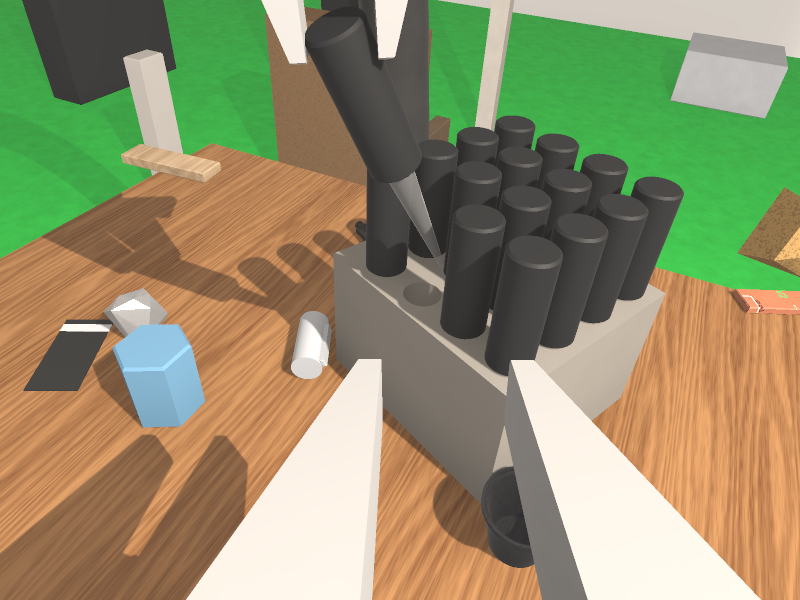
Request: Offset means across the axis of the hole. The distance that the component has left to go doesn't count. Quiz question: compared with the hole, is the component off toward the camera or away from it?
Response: Toward it
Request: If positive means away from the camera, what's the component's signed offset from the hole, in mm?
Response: -3 mm
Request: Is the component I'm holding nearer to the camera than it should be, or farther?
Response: It's nearer than it should be.
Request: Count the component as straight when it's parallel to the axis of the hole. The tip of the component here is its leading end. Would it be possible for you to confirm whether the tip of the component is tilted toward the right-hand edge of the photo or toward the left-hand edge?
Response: It is tilted toward the right-hand edge.
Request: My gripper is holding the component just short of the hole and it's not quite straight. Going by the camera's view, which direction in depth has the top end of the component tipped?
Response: Toward the camera
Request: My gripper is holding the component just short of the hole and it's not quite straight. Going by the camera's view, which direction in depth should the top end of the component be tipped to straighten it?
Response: Away from the camera
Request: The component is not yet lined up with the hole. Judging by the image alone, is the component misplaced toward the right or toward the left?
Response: Toward the right
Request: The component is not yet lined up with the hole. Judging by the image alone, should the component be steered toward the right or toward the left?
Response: Toward the left
